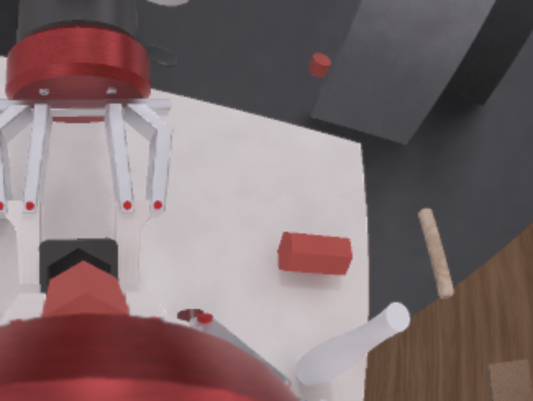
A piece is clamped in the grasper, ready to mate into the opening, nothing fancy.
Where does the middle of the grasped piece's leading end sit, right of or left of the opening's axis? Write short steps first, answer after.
Leading end at x=84, y=297, opening at x=79, y=284
Gap along the axis ≈ 22.9 mm
Pushed straight in, it lands at x=83, y=289
Its miss has a component of 4.5 px right
Scale that way ≈ 2.15 px/mm
Offset = 4.5 / 2.15 = 2.1 mm
Answer: right

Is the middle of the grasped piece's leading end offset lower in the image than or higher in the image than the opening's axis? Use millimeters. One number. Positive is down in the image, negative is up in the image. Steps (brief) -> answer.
Leading end at x=84, y=297, opening at x=79, y=284
Gap along the axis ≈ 22.9 mm
Pushed straight in, it lands at x=83, y=289
Its miss has a component of 5.4 px down in the image
Scale that way ≈ 2.11 px/mm
Offset = 5.4 / 2.11 = 2.6 mm
Answer: +2.6

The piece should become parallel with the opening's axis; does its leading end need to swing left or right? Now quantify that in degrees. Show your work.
Leading end at x=84, y=297
20 mm back along its center line: x=84, y=312
If it were straight, that would be at x=84, y=306
The difference has a component of 0.4 px right
At about 2.67 px/mm, that's 0.4 / 2.67 = 0.1 mm
Its rear end leans asin(0.1 / 20) = 0° that way
Answer: 0°
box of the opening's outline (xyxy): [46, 250, 111, 318]
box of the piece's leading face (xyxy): [50, 262, 117, 331]
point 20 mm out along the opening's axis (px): x=79, y=290
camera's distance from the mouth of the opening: 21.9 cm
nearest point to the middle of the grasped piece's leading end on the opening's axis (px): x=79, y=291
